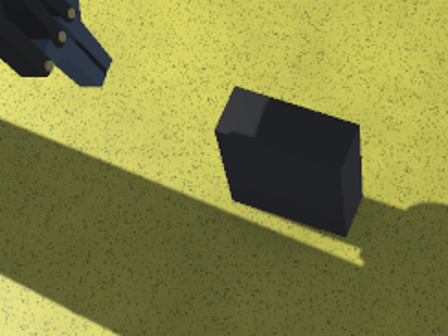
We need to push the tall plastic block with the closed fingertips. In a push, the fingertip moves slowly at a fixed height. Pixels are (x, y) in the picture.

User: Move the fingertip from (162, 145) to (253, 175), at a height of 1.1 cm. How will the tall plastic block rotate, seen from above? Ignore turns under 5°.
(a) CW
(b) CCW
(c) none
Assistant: c
